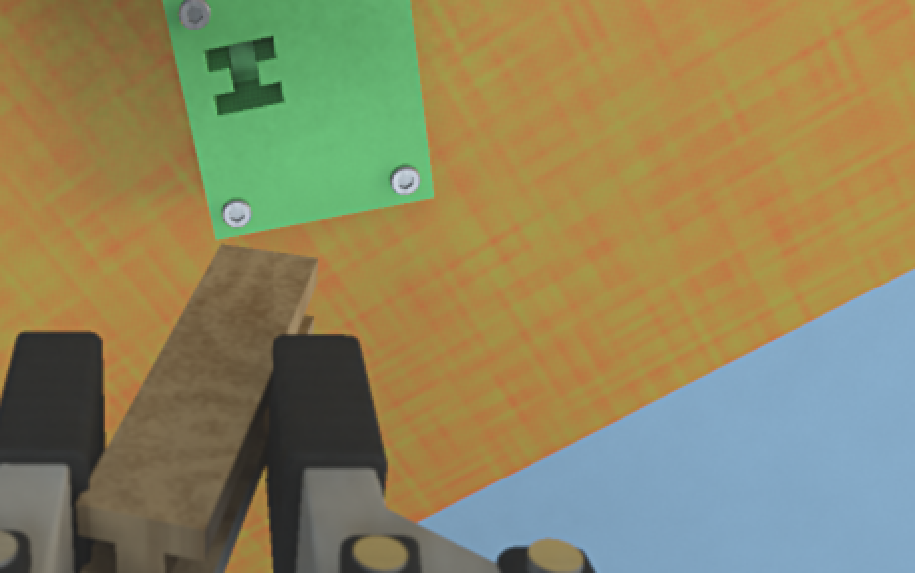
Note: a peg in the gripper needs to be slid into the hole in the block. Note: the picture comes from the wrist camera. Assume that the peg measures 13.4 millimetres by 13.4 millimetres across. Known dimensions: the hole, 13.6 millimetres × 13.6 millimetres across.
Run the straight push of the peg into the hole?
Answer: No. Tilt the peg's back end 17° to the right and 2° toward the viewer, pivoting on its tip. Twist it 13° anticlockwise, as seen from its back end. Move the peg 2.0 mm toward the viewer. Then guide it straight in.
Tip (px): (267, 293)
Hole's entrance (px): (244, 77)
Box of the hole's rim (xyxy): [205, 37, 283, 115]
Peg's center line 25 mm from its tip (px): (218, 398)
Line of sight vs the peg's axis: 34°
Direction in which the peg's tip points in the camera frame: [0.29, -0.55, 0.78]
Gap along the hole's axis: 88.5 mm
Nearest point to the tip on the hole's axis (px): (266, 280)
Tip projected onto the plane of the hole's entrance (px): (245, 87)
